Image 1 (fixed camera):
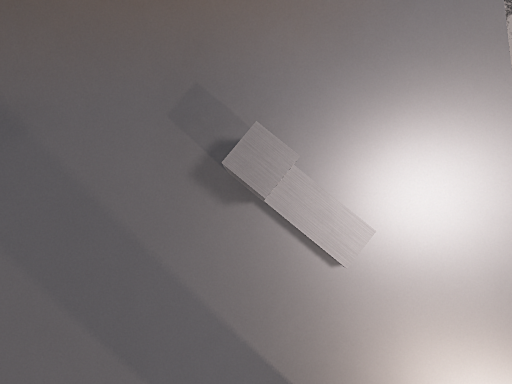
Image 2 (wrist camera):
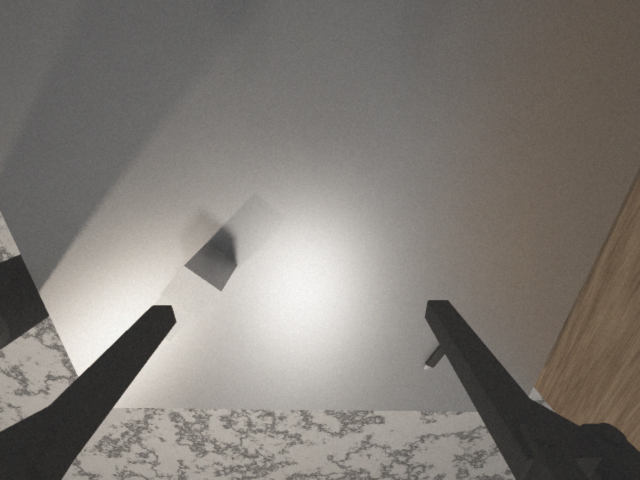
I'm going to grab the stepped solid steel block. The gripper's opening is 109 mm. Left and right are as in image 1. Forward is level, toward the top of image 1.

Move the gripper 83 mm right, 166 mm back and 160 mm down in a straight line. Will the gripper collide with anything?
Yes
